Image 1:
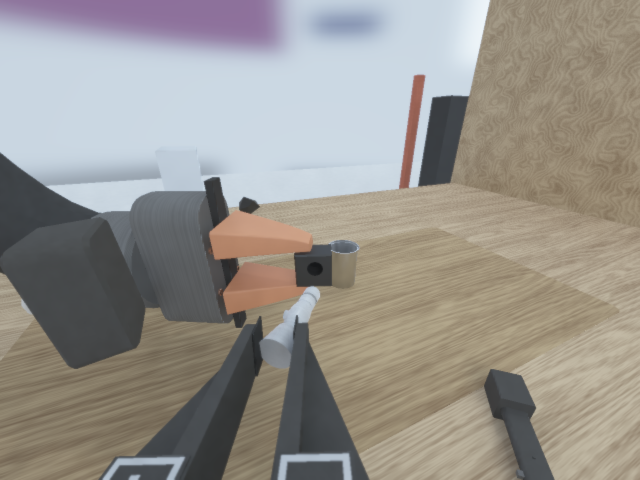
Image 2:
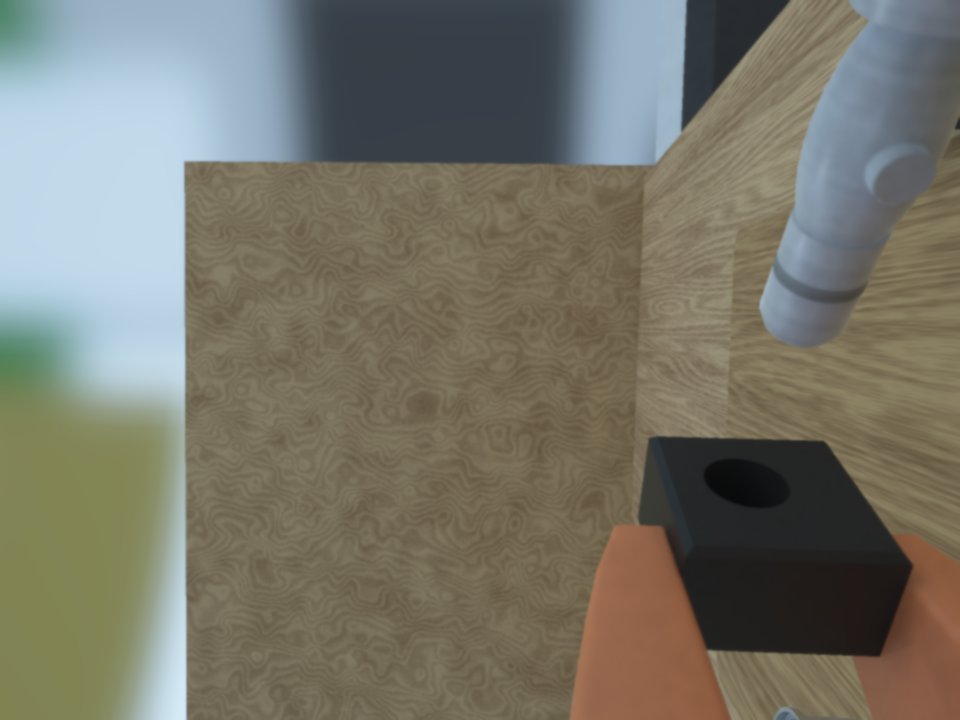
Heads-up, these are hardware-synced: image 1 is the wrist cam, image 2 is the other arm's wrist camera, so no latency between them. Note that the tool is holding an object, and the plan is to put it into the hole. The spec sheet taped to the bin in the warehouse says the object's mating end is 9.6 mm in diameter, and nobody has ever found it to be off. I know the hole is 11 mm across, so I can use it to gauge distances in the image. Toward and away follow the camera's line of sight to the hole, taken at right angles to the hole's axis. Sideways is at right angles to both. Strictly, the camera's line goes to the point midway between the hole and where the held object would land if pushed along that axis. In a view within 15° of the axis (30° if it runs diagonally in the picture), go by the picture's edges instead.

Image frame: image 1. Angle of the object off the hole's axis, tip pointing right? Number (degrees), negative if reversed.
20
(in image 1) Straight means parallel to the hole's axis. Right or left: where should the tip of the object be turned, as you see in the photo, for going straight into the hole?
left
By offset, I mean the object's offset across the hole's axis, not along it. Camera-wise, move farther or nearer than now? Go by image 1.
Nearer
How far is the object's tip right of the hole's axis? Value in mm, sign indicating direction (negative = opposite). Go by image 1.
-0.5
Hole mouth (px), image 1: (315, 269)
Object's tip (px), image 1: (313, 291)
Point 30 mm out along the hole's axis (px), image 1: (314, 296)
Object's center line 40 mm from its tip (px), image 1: (283, 339)
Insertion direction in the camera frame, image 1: [-0.01, -0.43, 0.90]
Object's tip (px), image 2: (798, 324)
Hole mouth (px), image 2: (746, 482)
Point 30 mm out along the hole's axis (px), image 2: (792, 267)
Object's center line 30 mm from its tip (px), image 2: (901, 73)
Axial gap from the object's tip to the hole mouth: 23.3 mm
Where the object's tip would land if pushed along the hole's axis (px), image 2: (761, 485)
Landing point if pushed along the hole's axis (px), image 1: (314, 271)
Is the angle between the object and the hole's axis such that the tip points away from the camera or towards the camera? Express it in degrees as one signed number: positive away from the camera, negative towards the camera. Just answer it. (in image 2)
19
